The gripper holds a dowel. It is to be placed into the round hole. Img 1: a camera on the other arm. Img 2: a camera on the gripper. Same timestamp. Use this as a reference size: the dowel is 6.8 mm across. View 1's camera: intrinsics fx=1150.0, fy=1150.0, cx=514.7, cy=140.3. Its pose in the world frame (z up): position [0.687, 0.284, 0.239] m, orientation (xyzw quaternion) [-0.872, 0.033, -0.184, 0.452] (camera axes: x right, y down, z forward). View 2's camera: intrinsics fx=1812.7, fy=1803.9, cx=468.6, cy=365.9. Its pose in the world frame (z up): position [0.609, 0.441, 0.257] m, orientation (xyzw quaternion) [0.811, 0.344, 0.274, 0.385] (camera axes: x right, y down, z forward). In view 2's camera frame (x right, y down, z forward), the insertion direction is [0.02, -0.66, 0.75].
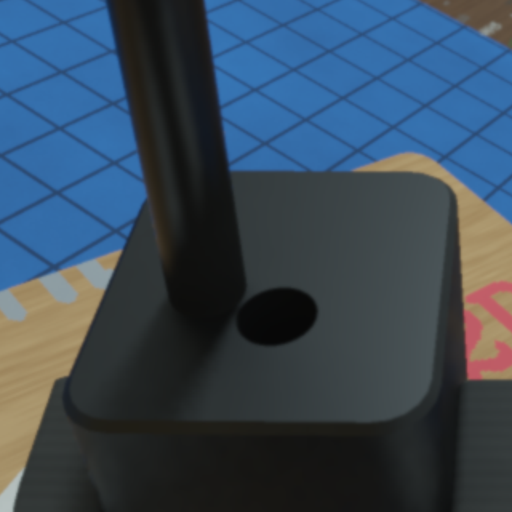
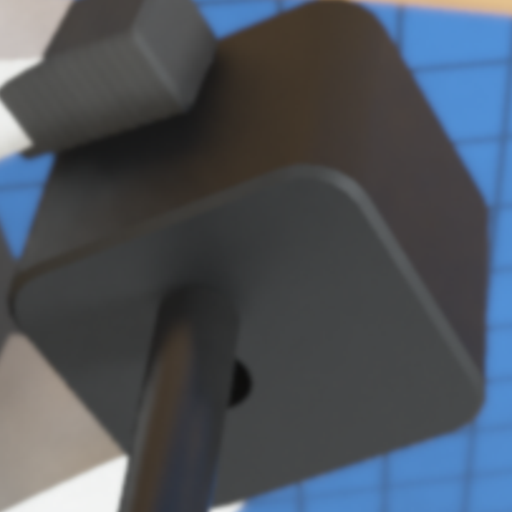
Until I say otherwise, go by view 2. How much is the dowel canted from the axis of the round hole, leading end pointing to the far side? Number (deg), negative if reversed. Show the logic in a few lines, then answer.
If it were straight, the dowel would be seen about 41° from end-on
It's seen about 45° from end-on
Its back end leans 45 - 41 = 4° to the far side, so its leading end points to the near side
=> -4
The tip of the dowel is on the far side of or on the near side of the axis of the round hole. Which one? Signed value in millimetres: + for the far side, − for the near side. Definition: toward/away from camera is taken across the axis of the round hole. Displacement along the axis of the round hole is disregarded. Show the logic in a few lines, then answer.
View 2: leading end at (198, 318), round hole at (211, 380)
View 1: leading end at (207, 289), round hole at (277, 315)
Let g be the gap along the axis, d the offset away from view 2's camera, and s the offset to the right in view 2
s ≈ -2.0 mm
In view 2 it looks -4.8 mm out along the axis: 0.68 g + 0.73 d + 0.01 s = -4.8
In view 1 it looks 3.6 mm out along the axis: 0.71 g - 0.59 d + 0.38 s = 3.6
Solving: g = 0.4 mm, d = -6.9 mm
=> -6.9
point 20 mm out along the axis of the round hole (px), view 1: (240, 130)
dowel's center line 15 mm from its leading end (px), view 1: (184, 158)
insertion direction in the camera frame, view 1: [0.01, 0.80, 0.61]
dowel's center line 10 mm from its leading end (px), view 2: (182, 406)
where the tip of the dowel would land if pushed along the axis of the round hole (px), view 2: (199, 315)
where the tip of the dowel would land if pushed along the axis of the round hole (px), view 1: (208, 292)
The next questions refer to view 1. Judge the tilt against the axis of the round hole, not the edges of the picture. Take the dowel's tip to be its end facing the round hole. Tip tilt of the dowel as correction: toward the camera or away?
As correction, the tip should be tilted 2° toward the camera.
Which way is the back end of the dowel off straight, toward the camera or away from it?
Toward the camera, by 2°.
